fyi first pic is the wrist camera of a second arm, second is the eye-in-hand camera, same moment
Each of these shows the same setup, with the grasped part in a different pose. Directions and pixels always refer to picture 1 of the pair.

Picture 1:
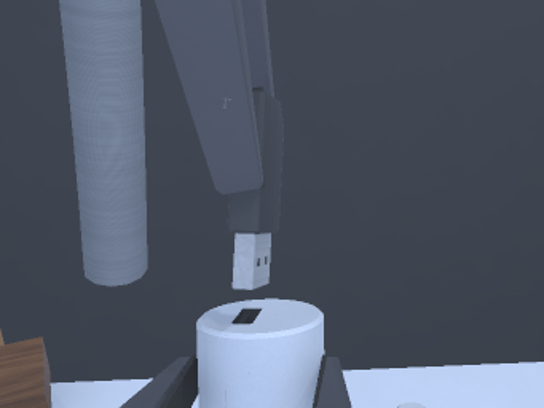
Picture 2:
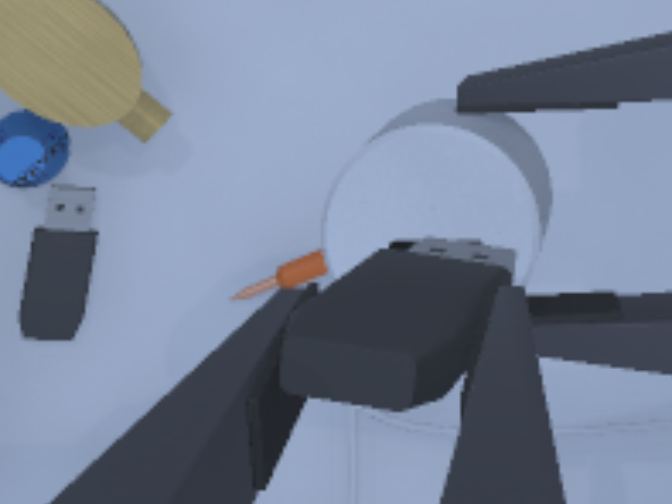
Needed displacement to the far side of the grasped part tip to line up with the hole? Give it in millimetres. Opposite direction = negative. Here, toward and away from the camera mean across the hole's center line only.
6

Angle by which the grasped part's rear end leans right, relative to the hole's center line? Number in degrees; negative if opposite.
4

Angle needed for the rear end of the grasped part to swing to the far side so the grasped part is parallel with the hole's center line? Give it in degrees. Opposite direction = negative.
-7

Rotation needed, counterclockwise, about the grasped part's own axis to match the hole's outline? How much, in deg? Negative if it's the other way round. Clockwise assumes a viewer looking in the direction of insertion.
7
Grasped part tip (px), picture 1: (251, 286)
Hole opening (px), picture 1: (247, 315)
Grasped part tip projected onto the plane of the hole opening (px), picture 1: (251, 323)
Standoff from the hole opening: 8 mm

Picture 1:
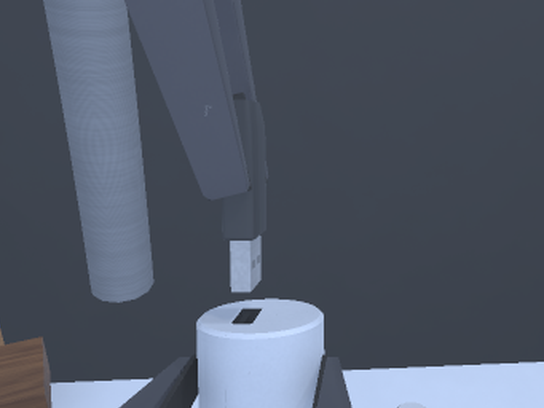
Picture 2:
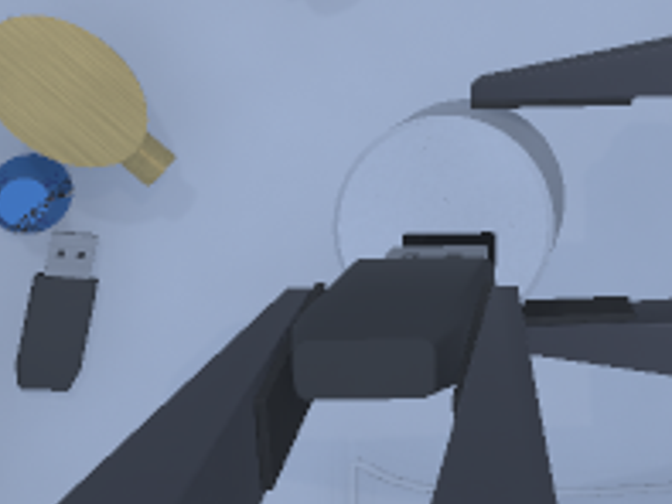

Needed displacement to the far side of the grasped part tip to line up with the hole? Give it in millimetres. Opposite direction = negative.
0

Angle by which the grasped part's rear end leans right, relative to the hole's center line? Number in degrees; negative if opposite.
0

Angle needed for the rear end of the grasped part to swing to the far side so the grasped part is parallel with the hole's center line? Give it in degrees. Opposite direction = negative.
0

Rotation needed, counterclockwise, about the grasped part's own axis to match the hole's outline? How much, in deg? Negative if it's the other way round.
0
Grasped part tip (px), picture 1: (246, 286)
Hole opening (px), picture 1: (247, 315)
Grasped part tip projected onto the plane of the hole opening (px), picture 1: (247, 315)
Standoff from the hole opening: 7 mm

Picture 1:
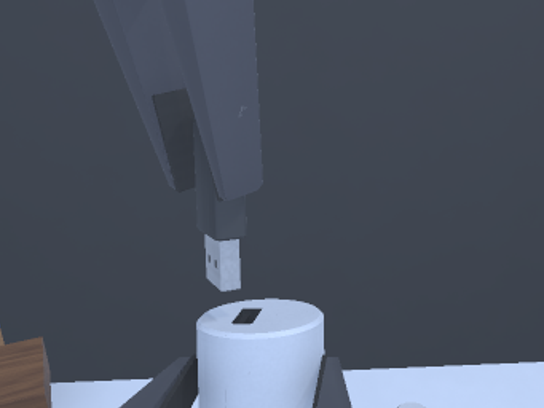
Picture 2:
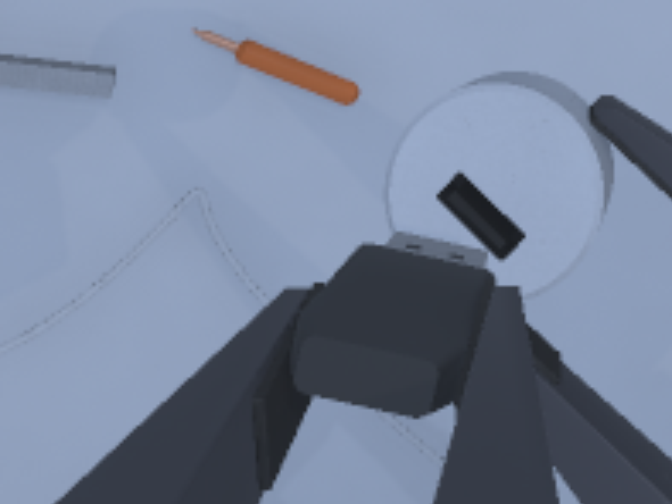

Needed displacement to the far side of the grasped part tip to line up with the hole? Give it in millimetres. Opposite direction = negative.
-2

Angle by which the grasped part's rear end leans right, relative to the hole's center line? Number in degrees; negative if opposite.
-1

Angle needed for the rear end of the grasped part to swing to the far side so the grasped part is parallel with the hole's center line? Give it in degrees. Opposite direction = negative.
3

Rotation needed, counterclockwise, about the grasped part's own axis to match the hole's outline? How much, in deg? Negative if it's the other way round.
-31
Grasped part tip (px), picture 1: (223, 283)
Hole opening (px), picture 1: (247, 315)
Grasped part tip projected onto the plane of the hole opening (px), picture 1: (224, 315)
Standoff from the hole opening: 7 mm

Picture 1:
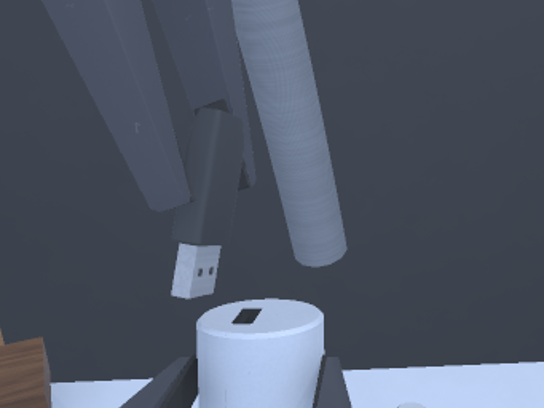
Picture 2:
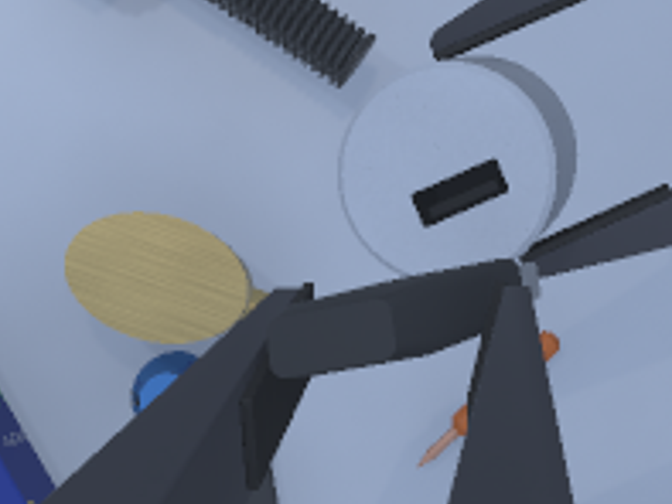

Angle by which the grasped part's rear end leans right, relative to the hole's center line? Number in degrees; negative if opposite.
10

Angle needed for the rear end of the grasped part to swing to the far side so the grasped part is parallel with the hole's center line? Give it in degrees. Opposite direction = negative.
-5

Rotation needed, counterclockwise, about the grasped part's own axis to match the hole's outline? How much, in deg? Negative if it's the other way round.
12
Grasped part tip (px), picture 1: (192, 294)
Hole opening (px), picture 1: (247, 315)
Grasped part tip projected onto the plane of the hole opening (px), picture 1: (193, 316)
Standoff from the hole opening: 5 mm
